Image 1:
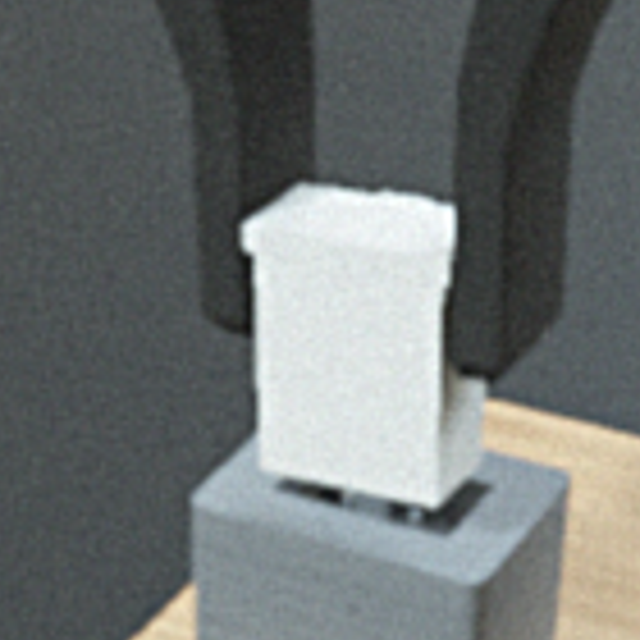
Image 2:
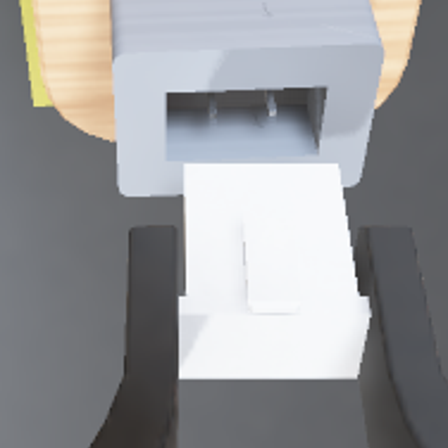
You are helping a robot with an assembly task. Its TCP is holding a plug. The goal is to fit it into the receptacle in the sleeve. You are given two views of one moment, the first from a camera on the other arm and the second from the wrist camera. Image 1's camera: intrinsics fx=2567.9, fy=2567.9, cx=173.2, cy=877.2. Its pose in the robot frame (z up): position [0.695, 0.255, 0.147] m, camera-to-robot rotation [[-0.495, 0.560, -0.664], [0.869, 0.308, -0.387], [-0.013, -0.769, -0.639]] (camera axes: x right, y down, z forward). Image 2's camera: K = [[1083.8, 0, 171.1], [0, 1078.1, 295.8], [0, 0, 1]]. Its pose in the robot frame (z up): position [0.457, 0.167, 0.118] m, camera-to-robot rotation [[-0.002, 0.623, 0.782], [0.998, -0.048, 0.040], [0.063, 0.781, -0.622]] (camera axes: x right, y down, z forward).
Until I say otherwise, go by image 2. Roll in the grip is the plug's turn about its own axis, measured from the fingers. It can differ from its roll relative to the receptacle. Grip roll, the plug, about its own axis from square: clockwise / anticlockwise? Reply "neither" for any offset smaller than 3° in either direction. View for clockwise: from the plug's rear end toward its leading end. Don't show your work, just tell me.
neither

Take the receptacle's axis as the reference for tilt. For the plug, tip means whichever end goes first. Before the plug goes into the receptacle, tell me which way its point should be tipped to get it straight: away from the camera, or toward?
Toward

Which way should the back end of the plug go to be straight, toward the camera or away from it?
Away from the camera, by 4°.

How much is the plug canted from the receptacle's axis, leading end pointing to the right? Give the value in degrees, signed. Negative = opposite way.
+3

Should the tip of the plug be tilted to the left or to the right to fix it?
The tip should be tilted to the left.

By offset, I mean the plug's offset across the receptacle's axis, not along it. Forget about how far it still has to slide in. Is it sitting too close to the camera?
No

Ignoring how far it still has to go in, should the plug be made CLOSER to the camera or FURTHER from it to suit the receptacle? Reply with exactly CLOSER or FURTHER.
CLOSER

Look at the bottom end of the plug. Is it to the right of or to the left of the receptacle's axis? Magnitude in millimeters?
0 mm

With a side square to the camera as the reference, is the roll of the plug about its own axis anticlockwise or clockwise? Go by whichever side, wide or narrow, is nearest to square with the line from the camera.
Clockwise
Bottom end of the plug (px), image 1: (371, 467)
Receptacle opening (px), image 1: (383, 487)
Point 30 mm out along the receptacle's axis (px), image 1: (399, 133)
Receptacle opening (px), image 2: (244, 125)
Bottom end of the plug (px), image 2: (258, 193)
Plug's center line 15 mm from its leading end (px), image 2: (267, 304)
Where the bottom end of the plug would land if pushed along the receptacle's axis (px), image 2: (253, 160)
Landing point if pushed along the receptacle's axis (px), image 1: (369, 519)

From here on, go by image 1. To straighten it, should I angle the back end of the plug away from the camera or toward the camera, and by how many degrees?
Toward the camera, 4 degrees

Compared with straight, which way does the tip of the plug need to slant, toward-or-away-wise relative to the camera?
Away from the camera

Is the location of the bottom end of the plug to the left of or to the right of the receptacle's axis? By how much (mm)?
Left, 1 mm
